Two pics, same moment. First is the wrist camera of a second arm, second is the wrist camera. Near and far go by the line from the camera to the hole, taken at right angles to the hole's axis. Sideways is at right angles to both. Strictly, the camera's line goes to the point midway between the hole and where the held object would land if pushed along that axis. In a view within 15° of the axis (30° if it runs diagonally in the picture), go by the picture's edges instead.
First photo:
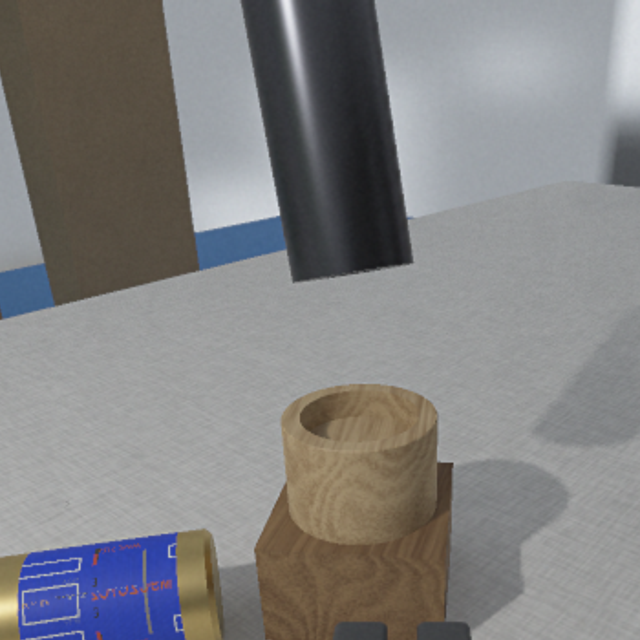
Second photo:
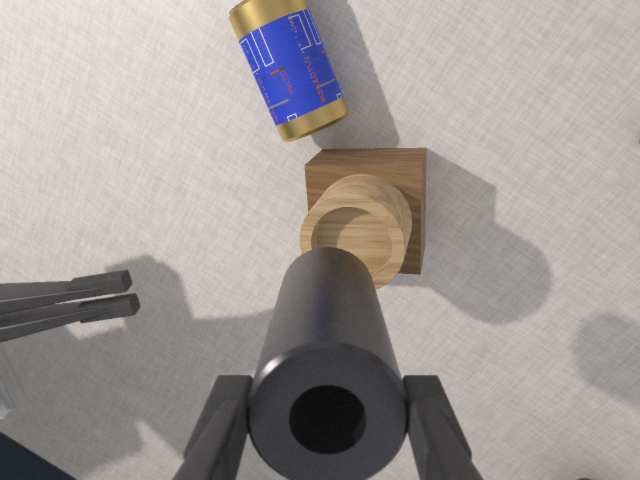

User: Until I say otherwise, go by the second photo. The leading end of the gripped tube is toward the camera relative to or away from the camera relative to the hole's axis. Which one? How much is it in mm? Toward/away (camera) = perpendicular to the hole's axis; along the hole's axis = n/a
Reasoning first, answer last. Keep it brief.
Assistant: The second photo: tip at (327, 292), hole at (350, 246)
The first photo: tip at (353, 273), hole at (359, 414)
Let g be the gap along the axis, d the offset away from the second photo's camera, and s the offset to the right in the second photo
s ≈ 0.0 mm
In the second photo it looks 21.2 mm out along the axis: 0.44 g + 0.9 d = 21.2
In the first photo it looks 43.7 mm out along the axis: 0.9 g - 0.26 d + 0.35 s = 43.7
Solving: g = 48.5 mm, d = -0.2 mm
So: Toward, 0.2 mm

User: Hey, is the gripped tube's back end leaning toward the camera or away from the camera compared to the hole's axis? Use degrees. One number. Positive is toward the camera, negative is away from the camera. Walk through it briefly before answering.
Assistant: Tip at (327, 292)
50 mm back along its center line: (327, 343)
If it were straight, that would be at (290, 366)
The difference has a component of 33.1 px toward the camera
At about 2.51 px/mm, that's 33.1 / 2.51 = 13.2 mm
Its back end leans asin(13.2 / 50) = 15° that way, so its tip points away from the camera
So: 15

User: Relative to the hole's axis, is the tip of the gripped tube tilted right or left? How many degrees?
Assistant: Left, 8°
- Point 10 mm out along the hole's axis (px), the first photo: (358, 387)
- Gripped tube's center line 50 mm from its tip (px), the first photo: (324, 101)
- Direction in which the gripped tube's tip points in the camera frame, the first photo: [0.15, 0.97, 0.21]
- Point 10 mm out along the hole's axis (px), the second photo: (346, 254)
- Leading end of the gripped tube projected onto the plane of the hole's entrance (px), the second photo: (351, 245)
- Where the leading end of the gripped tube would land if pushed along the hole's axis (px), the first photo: (359, 414)

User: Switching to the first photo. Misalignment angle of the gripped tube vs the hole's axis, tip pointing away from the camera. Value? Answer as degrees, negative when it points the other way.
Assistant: -16

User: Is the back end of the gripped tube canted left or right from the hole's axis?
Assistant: Left

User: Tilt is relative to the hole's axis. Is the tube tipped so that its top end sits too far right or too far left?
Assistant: left
